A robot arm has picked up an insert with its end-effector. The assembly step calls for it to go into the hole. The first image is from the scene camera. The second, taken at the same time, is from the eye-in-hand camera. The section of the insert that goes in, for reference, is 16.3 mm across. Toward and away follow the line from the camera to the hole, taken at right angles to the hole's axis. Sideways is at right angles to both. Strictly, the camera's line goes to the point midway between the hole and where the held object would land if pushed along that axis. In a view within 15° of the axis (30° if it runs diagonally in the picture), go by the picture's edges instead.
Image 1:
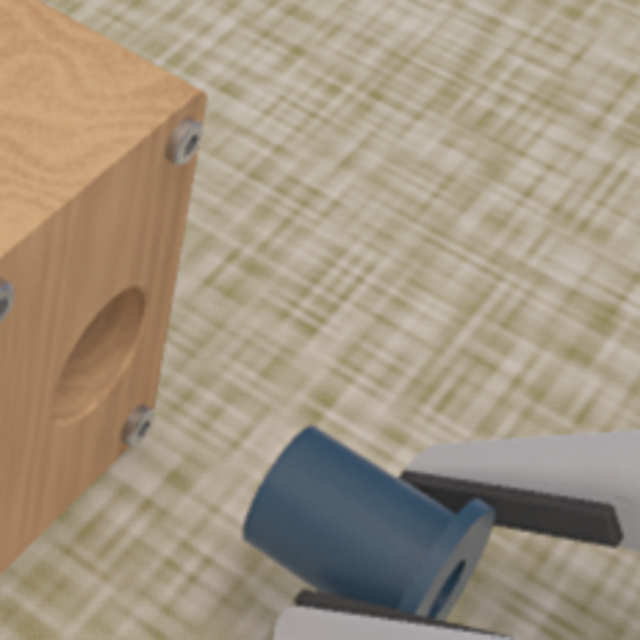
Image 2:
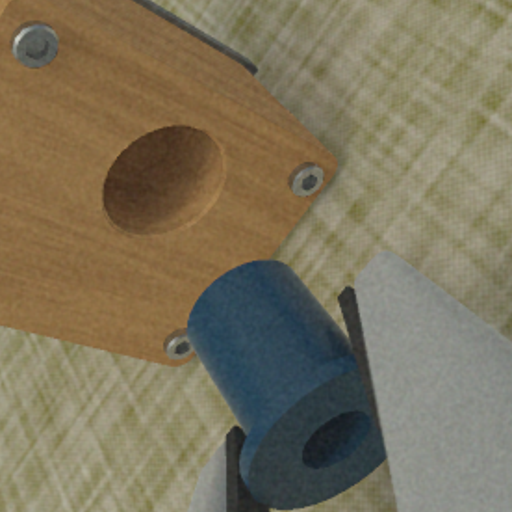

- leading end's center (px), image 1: (280, 483)
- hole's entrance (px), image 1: (102, 355)
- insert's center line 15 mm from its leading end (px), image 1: (389, 555)
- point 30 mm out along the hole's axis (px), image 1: (301, 487)
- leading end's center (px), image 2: (244, 310)
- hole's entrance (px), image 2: (165, 184)
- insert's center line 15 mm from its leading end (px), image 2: (303, 393)
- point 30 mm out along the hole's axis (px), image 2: (258, 313)
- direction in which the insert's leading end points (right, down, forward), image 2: [-0.44, -0.54, 0.72]
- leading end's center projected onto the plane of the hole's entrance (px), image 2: (160, 191)
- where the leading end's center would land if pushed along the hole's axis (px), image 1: (96, 361)
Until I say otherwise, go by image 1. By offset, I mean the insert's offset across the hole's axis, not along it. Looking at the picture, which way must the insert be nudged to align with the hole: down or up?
Up
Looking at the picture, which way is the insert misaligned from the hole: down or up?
Down
